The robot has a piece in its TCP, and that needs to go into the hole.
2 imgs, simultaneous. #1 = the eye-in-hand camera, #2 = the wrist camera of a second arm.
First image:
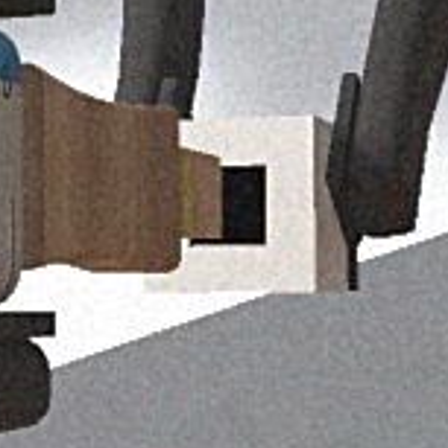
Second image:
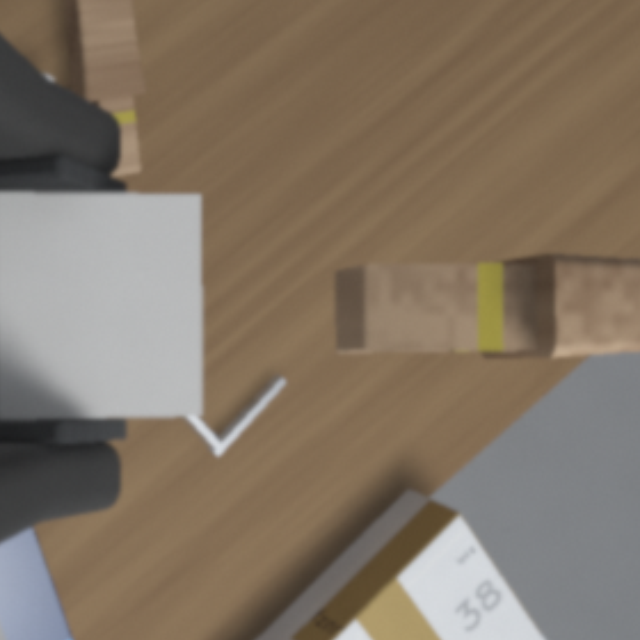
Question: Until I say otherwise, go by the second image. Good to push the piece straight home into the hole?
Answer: Yes. It's lined up and straight, so guide it straight in.
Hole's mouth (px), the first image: (227, 205)
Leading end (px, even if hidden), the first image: (182, 198)
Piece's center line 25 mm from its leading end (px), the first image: (111, 187)
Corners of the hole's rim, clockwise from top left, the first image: (189, 168), (264, 166), (265, 243), (190, 244)
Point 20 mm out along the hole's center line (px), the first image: (180, 199)
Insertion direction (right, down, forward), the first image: [0.37, -0.01, 0.93]
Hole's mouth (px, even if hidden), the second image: (175, 310)
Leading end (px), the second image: (349, 309)
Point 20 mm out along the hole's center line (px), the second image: (355, 309)
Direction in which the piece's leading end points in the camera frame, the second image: [-0.99, 0.02, -0.17]
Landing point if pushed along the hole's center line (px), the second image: (175, 310)
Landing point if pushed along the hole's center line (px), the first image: (227, 205)
